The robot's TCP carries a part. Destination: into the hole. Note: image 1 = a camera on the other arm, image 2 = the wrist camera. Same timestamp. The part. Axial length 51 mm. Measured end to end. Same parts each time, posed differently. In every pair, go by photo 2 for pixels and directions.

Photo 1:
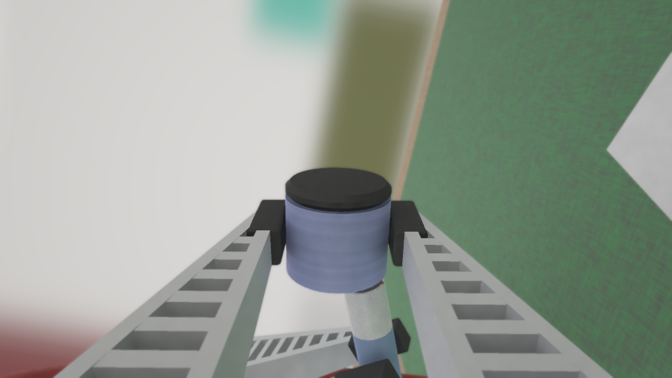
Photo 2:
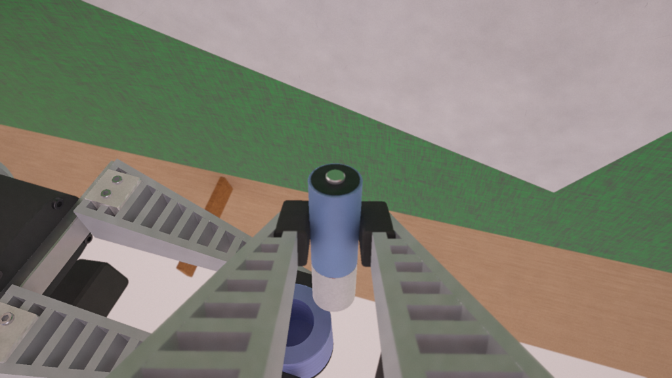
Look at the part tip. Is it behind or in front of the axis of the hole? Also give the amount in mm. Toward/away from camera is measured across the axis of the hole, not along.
1.3 mm behind
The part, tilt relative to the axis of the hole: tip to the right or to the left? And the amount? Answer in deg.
5 degrees left
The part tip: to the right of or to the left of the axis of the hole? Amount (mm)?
16.6 mm right
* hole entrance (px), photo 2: [289, 321]
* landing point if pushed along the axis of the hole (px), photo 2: [334, 308]

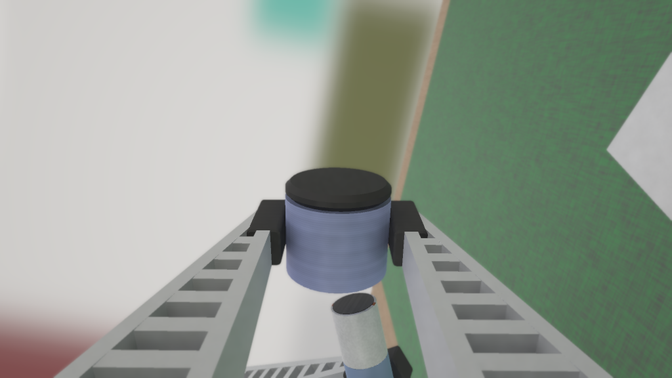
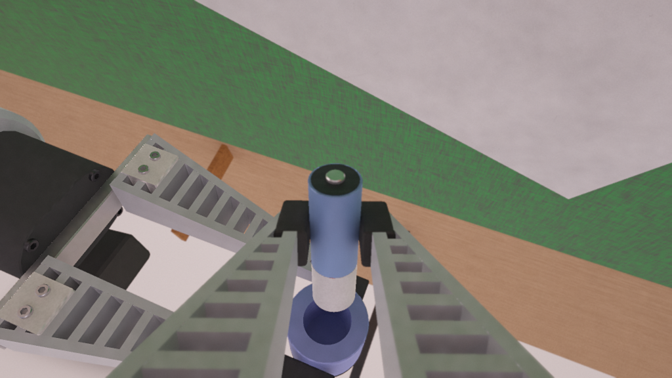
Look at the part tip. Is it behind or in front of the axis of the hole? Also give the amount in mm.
5.2 mm behind
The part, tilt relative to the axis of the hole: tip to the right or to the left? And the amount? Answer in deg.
3 degrees right
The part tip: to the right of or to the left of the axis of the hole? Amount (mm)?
1.5 mm right
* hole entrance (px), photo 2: [327, 319]
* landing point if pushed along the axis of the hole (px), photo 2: [332, 305]

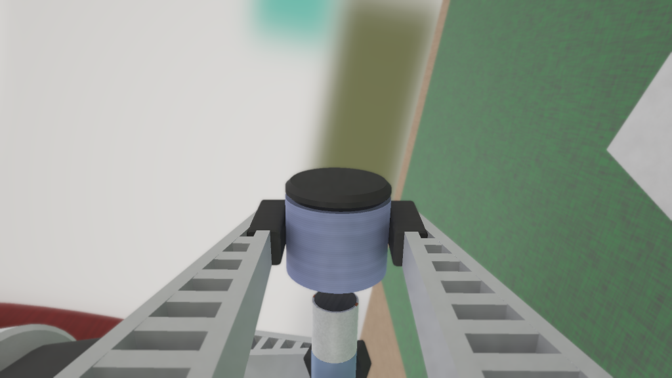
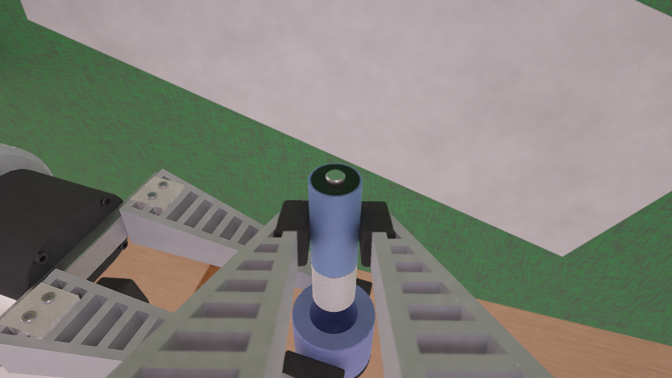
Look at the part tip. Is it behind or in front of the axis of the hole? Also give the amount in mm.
0.0 mm
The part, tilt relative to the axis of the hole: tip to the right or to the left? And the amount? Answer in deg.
0 degrees
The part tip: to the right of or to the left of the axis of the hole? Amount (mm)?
0.0 mm
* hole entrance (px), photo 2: [333, 311]
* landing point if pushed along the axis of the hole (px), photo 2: [333, 311]

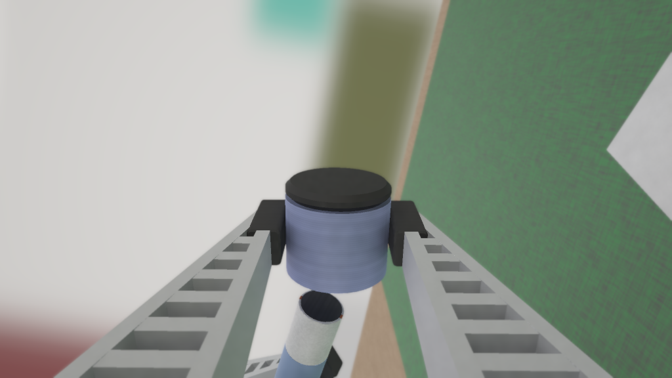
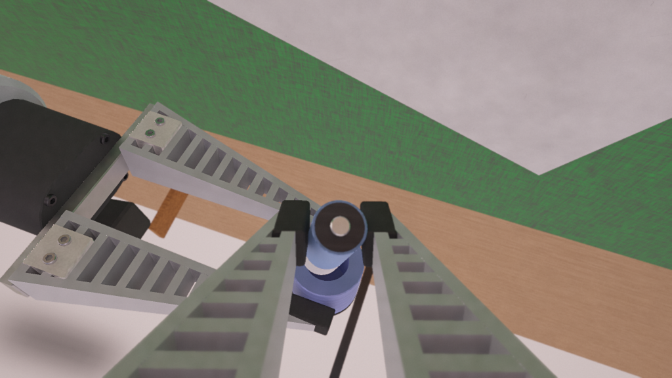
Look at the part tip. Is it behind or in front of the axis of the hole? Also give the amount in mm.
3.6 mm in front
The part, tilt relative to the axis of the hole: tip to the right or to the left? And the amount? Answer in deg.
5 degrees left
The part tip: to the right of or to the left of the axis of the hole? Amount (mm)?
2.4 mm left
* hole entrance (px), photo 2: [327, 260]
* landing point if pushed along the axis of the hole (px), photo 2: [320, 268]

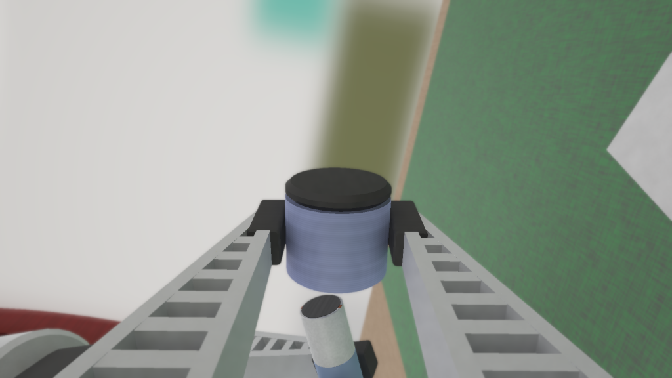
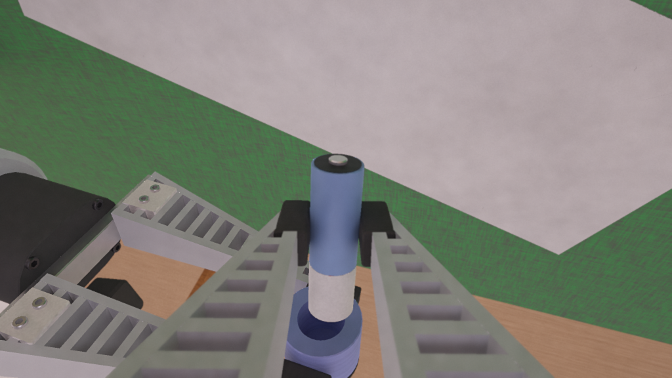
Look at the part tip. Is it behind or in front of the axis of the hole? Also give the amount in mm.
6.0 mm in front
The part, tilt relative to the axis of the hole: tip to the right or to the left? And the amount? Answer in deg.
2 degrees left
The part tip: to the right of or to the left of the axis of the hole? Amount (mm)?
3.2 mm right
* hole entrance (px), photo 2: [321, 318]
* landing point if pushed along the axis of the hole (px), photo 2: [330, 333]

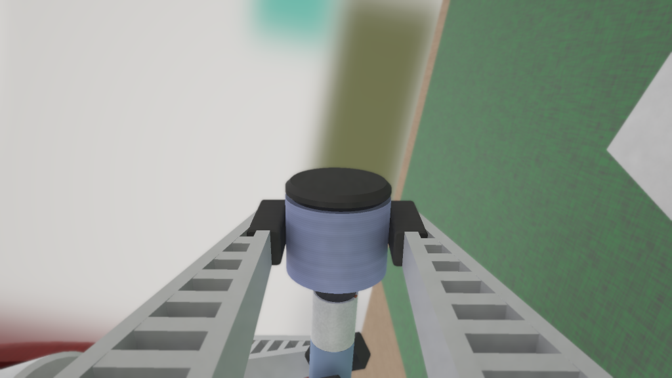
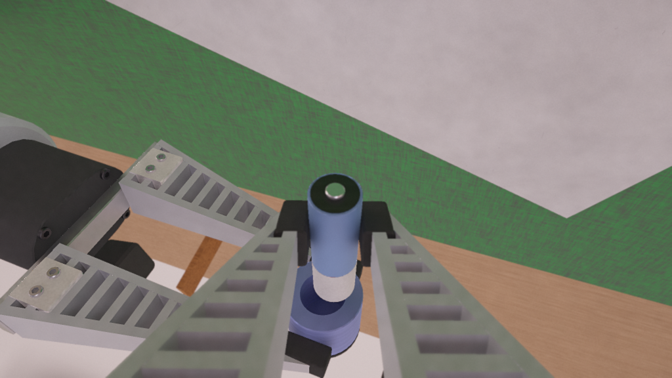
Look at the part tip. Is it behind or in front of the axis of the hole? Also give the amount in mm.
1.5 mm in front
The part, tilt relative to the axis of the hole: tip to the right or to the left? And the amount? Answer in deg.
0 degrees
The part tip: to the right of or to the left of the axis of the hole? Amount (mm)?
3.9 mm right
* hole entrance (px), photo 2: [323, 293]
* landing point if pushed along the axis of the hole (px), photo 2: [334, 296]
